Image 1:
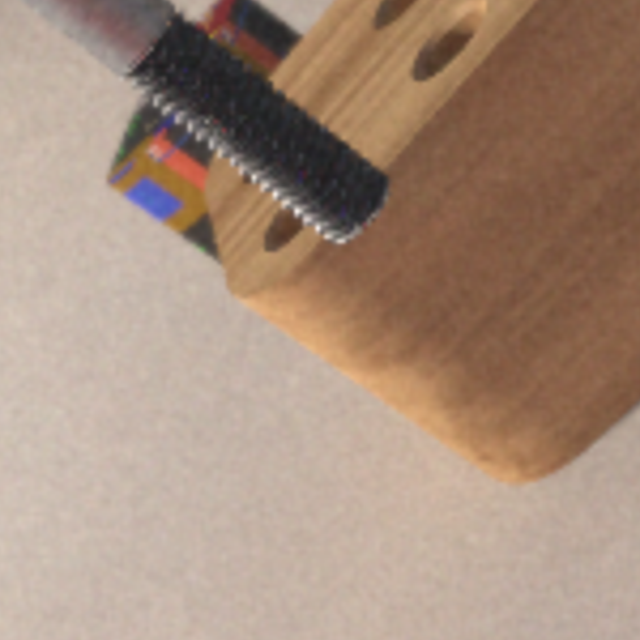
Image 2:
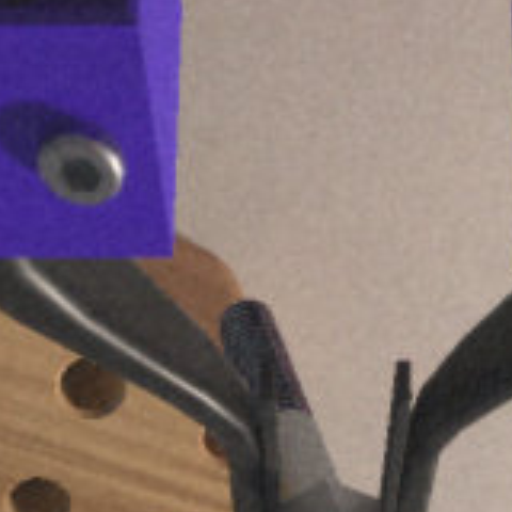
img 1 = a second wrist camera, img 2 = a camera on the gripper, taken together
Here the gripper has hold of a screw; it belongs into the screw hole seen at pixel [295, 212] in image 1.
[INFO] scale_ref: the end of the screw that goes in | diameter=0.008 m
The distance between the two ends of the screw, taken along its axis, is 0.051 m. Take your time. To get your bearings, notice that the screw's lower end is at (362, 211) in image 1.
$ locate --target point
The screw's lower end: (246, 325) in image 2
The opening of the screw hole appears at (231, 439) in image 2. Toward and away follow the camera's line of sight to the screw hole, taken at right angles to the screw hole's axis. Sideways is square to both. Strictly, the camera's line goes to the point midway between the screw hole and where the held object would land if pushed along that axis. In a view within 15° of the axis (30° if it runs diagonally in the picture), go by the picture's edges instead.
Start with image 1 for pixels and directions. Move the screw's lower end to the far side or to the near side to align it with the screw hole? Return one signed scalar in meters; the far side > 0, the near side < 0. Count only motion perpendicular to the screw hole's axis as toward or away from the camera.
0.0180

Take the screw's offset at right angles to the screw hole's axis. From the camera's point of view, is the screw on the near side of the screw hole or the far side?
The near side.

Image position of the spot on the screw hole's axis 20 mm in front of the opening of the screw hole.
(142, 101)

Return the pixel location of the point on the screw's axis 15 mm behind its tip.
(236, 112)

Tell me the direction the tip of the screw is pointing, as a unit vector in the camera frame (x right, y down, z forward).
[0.80, 0.57, 0.20]

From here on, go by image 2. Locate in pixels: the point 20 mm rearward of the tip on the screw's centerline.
(278, 412)

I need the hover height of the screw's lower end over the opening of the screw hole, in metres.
0.0015

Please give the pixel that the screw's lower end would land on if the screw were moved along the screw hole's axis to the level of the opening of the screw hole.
(243, 319)

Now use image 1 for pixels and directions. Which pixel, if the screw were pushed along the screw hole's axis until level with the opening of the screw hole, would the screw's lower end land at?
(374, 220)

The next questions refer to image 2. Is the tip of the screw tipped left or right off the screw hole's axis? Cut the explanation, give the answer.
Right

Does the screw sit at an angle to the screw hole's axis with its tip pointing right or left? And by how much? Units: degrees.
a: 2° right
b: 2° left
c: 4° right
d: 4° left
a
